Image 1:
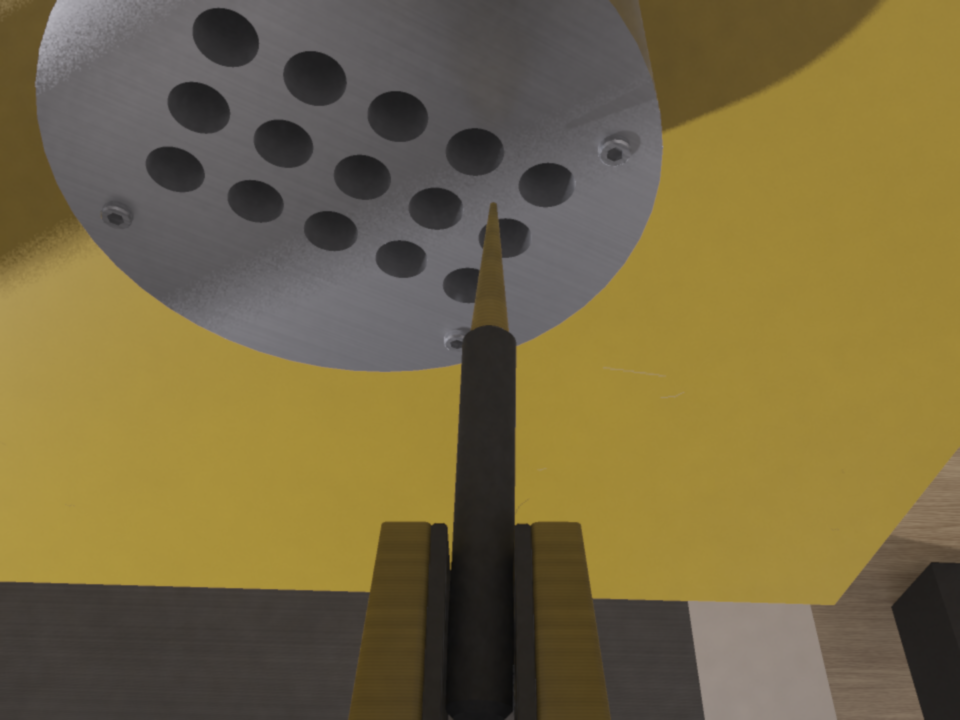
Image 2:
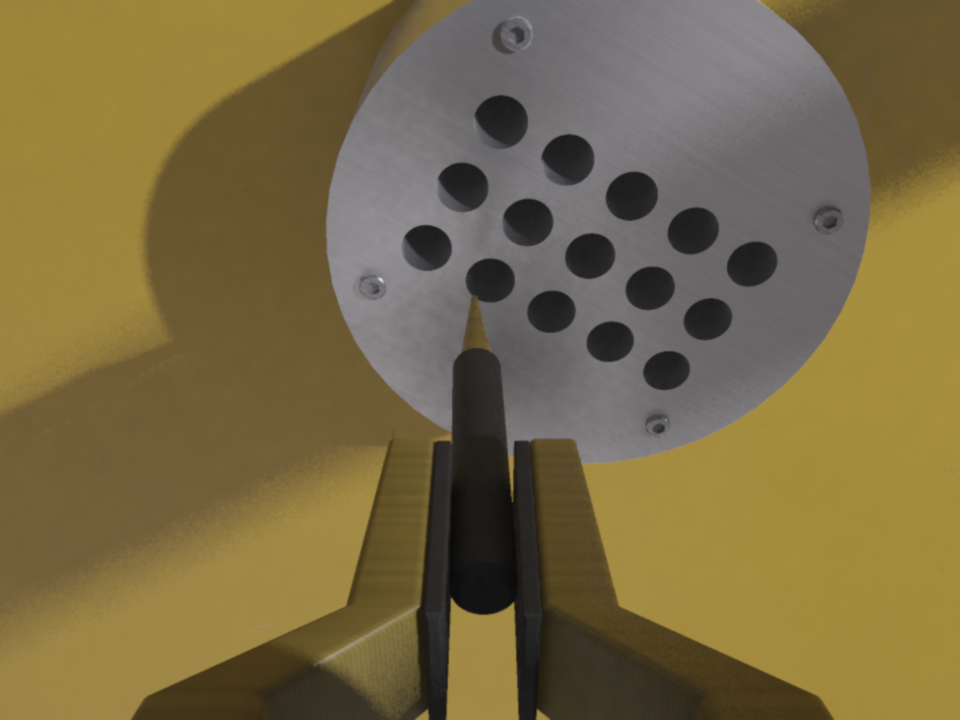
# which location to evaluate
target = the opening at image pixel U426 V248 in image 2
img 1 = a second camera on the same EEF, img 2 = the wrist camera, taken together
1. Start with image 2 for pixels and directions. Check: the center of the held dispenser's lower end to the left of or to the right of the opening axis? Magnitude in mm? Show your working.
Tip at x=474, y=298, opening at x=426, y=248
Gap along the axis ≈ 10.6 mm
Pushed straight in, it lands at x=474, y=271
Its miss has a component of 49.5 px to the right
Scale that way ≈ 5.28 px/mm
Offset = 49.5 / 5.28 = 9.4 mm
Final answer: 9.4 mm right
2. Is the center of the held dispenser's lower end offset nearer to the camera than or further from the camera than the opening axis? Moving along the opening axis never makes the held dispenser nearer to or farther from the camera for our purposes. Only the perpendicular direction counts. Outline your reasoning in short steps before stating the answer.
Image 2: tip at x=474, y=298, opening at x=426, y=248
Image 1: tip at x=493, y=204, opening at x=546, y=185
Let g be the gap along the axis, d the offset away from image 2's camera, and s the offset to the right in image 2
s ≈ 9.4 mm
In image 2 it looks 7.8 mm out along the axis: 0.43 g + 0.9 d - 0.06 s = 7.8
In image 1 it looks 2.3 mm out along the axis: 0.64 g - 0.76 d - 0.13 s = 2.3
Solving: g = 10.6 mm, d = 4.3 mm
Final answer: further
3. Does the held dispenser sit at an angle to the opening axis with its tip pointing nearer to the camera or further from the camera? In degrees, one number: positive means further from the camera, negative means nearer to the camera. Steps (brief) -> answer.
Tip at x=474, y=298
50 mm back along its center line: x=479, y=451
If it were straight, that would be at x=471, y=472
The difference has a component of 21.1 px nearer to the camera
At about 5.87 px/mm, that's 21.1 / 5.87 = 3.6 mm
Its tail end leans asin(3.6 / 50) = 4° that way, so its tip points further from the camera
Final answer: 4
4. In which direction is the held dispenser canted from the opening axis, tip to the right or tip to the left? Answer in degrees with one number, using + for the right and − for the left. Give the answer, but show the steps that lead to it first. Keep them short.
Tip at x=474, y=298
50 mm back along its center line: x=479, y=451
If it were straight, that would be at x=471, y=472
The difference has a component of 6.2 px to the right
At about 7.43 px/mm, that's 6.2 / 7.43 = 0.8 mm
Its tail end leans asin(0.8 / 50) = 1° that way, so its tip points to the left
Final answer: -1
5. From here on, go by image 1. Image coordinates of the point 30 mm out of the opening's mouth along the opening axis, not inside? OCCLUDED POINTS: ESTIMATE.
x=554, y=317
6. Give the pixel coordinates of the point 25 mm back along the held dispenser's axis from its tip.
x=489, y=331
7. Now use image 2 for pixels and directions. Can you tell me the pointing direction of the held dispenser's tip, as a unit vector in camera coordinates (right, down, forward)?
[-0.02, -0.47, 0.88]
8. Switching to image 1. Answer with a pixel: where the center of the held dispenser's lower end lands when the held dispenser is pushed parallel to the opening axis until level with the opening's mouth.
x=493, y=162
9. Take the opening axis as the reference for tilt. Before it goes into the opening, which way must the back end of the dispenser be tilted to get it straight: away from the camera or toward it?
The back end must be tilted 4° toward the camera.
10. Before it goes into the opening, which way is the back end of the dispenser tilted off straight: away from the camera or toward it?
The back end is tilted 4° away from the camera.
